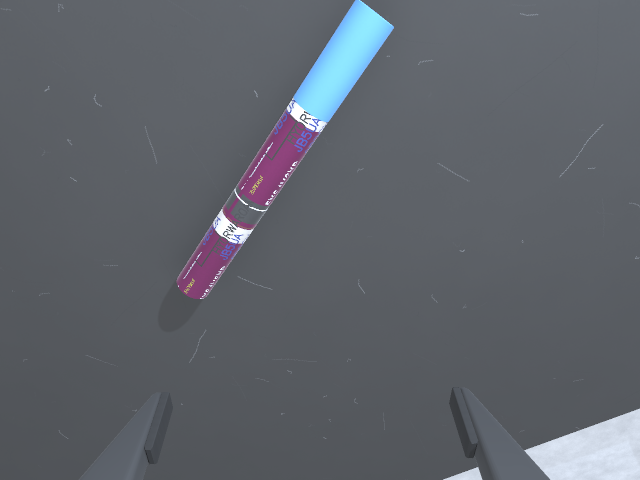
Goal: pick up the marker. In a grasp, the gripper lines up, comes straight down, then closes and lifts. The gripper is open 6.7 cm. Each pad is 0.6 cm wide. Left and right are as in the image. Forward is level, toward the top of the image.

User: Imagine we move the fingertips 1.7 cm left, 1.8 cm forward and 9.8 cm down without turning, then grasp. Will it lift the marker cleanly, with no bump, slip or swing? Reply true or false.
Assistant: false

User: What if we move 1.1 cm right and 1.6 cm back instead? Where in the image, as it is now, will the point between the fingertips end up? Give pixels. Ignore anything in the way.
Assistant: [354, 439]

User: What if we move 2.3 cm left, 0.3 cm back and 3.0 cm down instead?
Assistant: [233, 323]

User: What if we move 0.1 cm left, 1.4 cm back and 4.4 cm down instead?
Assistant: [308, 320]

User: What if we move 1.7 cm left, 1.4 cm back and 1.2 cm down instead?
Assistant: [249, 399]
